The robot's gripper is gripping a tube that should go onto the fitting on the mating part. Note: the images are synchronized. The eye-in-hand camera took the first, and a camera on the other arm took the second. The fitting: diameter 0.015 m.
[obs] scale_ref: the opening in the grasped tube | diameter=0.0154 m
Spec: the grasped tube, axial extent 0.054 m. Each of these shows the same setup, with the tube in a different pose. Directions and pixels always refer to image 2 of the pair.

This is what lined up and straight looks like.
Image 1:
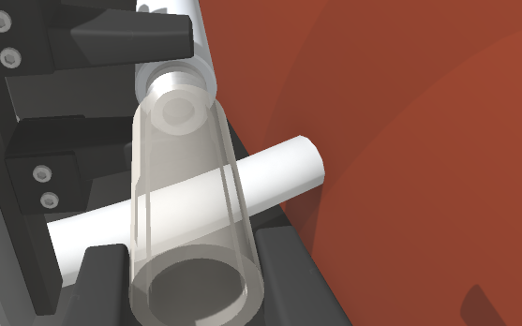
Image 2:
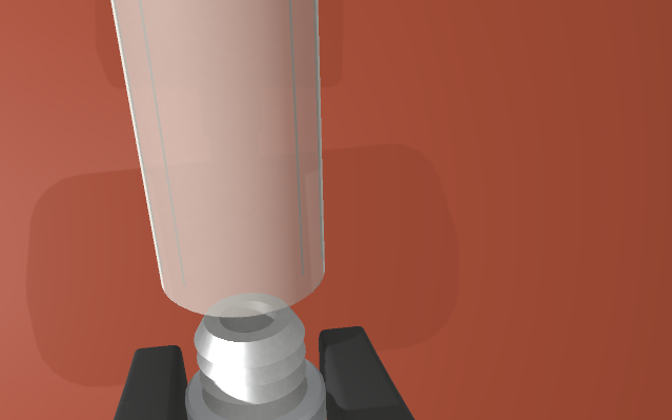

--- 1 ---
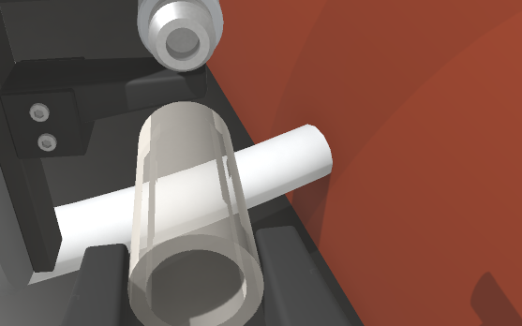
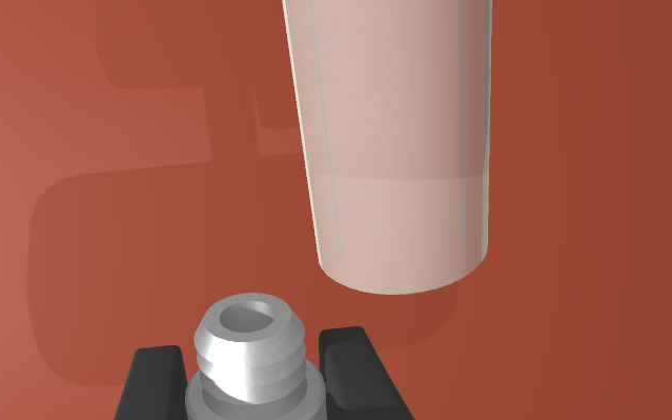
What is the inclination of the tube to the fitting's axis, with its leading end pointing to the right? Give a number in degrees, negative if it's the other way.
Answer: 5.4
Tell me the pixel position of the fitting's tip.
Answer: [247, 316]
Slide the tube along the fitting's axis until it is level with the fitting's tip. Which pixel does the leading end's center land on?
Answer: [398, 308]

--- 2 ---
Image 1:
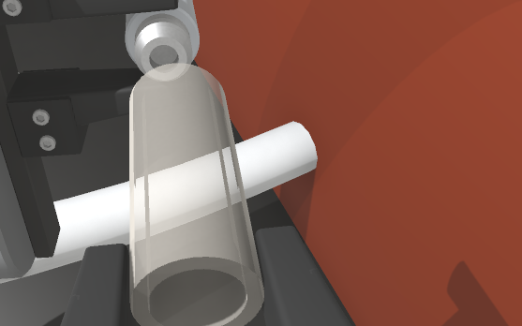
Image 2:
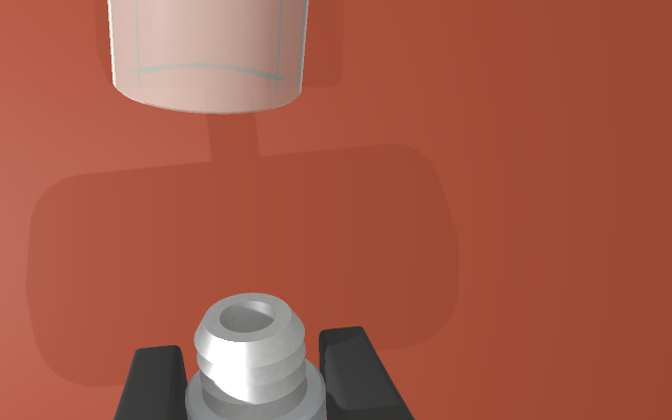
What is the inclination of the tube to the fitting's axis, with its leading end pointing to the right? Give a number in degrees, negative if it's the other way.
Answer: -7.2
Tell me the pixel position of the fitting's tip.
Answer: [247, 316]
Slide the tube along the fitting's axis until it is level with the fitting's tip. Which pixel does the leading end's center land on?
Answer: [233, 308]
